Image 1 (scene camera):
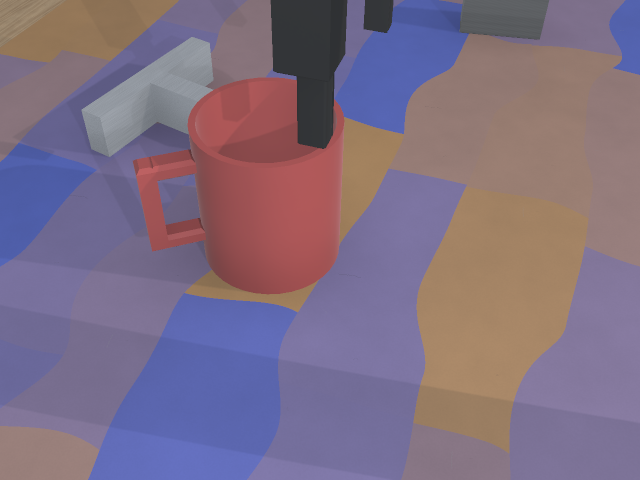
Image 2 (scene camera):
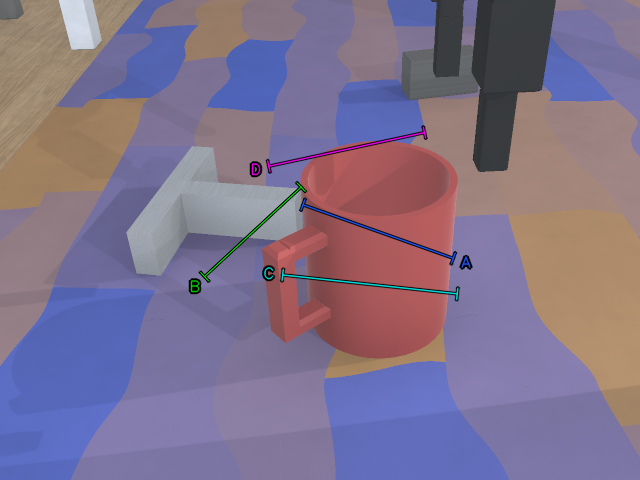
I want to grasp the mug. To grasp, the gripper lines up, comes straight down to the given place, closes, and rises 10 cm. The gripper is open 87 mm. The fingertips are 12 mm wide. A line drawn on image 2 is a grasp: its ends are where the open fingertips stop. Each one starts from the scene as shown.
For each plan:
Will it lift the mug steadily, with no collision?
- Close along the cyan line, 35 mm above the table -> Yes
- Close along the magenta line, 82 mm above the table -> No
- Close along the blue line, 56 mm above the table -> Yes
